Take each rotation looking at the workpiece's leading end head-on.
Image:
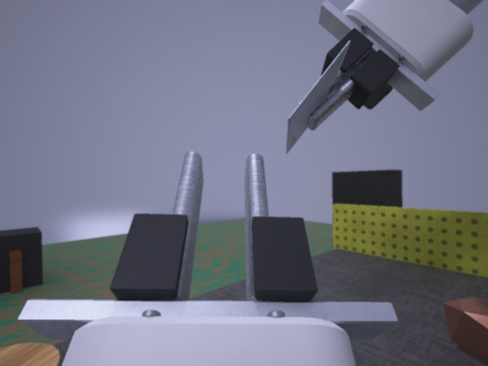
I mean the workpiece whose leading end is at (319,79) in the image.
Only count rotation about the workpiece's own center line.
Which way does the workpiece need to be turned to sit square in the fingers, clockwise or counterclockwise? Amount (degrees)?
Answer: Clockwise, 9°
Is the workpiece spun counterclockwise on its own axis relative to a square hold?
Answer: Yes
